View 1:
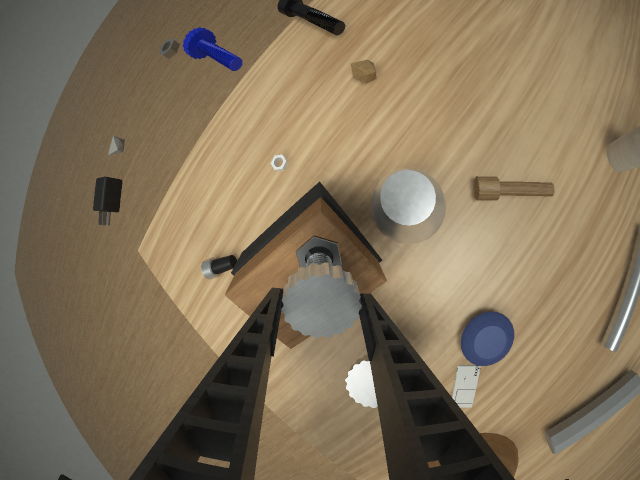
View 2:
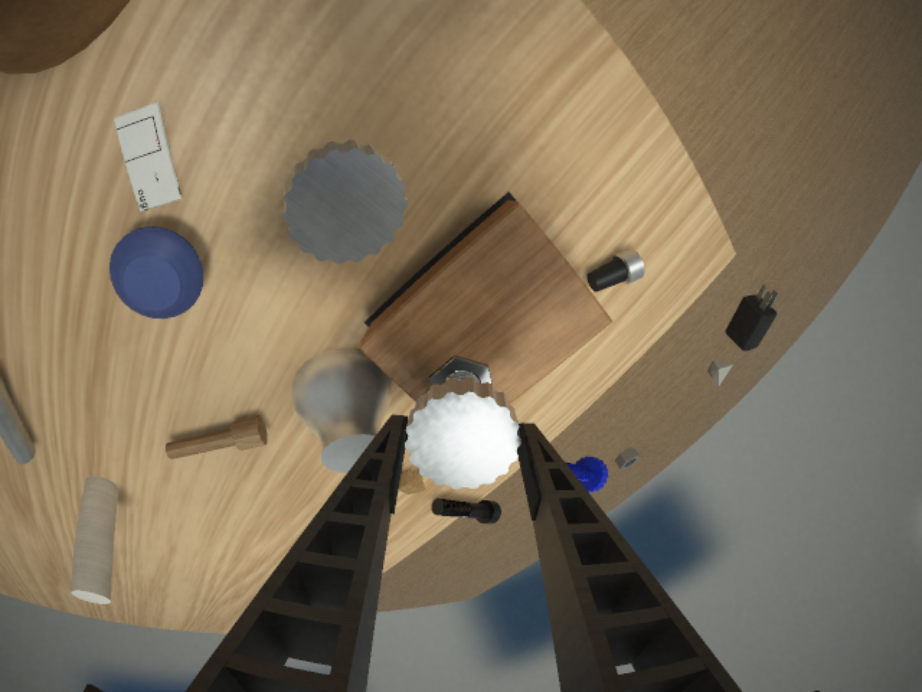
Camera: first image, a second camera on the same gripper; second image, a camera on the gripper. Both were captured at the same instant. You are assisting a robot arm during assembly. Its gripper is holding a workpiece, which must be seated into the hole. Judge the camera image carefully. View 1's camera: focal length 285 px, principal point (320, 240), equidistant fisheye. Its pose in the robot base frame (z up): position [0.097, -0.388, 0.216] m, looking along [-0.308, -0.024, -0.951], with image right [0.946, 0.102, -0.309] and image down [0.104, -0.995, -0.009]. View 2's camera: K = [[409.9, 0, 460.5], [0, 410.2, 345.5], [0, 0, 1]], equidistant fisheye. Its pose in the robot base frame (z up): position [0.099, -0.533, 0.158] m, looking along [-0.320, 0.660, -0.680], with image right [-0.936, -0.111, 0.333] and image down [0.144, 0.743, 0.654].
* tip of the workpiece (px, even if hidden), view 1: (319, 263)
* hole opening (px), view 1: (319, 259)
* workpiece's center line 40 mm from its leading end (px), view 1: (321, 303)
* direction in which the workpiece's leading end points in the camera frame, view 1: [-0.03, -0.41, 0.91]
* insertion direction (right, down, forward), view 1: [-0.01, -0.37, 0.93]
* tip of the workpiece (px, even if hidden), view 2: (462, 387)
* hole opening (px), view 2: (462, 388)
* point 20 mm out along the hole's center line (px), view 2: (463, 412)
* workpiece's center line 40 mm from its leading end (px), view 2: (462, 436)
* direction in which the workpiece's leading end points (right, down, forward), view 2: [0.00, -0.33, 0.95]
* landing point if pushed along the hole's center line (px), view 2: (462, 385)
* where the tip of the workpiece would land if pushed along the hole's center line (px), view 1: (319, 262)
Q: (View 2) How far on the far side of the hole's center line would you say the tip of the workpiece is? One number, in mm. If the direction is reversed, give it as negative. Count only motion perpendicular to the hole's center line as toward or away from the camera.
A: -1.8
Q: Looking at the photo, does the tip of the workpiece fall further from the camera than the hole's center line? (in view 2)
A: no
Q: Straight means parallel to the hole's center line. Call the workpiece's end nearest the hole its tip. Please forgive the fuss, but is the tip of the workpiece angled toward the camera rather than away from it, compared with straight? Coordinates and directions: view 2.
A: No
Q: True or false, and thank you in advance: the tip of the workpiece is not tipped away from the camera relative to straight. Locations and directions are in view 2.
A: False
